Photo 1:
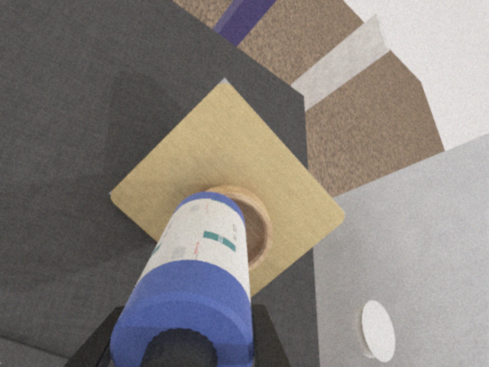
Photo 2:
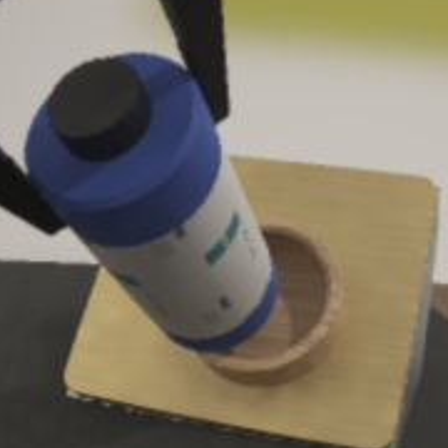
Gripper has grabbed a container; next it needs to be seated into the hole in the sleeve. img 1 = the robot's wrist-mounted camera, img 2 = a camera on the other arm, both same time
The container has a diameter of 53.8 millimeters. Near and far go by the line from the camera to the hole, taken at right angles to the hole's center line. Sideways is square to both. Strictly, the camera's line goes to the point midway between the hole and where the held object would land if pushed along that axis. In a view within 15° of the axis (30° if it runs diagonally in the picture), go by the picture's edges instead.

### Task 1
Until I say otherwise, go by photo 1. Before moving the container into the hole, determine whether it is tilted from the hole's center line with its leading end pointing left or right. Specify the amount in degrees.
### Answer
Right, 1°
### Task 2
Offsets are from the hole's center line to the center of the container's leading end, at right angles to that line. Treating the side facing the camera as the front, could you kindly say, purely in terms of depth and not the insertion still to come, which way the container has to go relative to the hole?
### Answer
Toward the back
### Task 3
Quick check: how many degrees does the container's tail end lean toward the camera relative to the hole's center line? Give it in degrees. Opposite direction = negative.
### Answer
-1
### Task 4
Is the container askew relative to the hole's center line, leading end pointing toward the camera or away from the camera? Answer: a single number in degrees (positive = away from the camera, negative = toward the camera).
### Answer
-1
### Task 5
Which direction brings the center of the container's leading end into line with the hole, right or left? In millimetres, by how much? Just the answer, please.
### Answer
Right, 15 mm
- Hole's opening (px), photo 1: (227, 236)
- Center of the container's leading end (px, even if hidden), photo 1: (208, 225)
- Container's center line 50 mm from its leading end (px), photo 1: (201, 260)
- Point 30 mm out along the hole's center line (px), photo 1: (227, 256)
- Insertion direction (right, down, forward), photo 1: [-0.03, -0.27, 0.96]
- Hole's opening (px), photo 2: (255, 290)
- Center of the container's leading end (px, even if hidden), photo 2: (214, 291)
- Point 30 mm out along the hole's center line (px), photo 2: (238, 256)
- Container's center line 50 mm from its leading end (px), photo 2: (178, 235)
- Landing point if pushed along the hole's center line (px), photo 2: (215, 292)
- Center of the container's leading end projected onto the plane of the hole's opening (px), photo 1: (208, 224)
